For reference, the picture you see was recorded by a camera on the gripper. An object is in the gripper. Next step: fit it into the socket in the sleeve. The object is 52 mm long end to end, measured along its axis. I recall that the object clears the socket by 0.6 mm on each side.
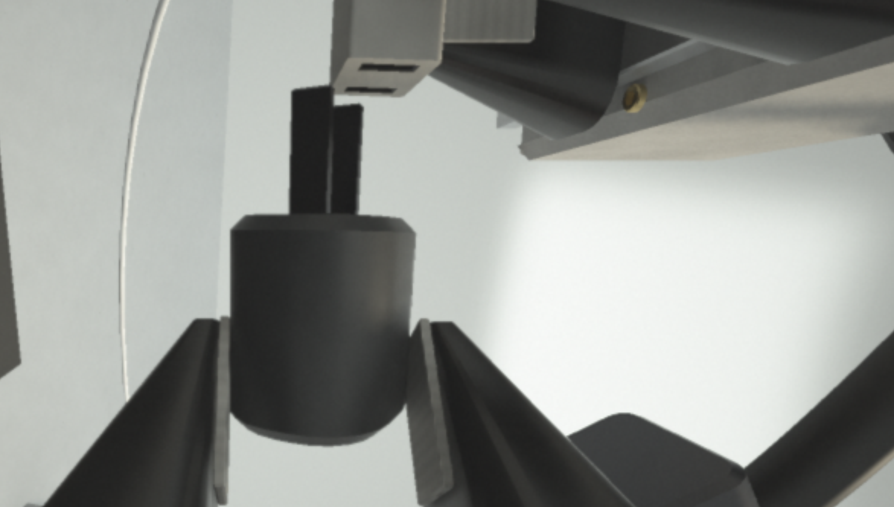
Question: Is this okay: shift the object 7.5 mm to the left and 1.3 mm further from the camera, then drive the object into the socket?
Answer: No. That move goes the wrong way. Roll the object 30° clockwise, as seen from its tail end. Move the object 7.5 mm to the right and 1.3 mm further from the camera. Then slide it straight in.
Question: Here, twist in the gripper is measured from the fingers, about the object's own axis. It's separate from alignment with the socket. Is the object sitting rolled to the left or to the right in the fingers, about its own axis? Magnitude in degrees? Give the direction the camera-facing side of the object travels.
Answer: 30° left
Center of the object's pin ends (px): (329, 96)
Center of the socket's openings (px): (378, 79)
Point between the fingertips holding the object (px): (320, 335)
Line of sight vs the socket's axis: 76°
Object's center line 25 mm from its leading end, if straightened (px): (321, 258)
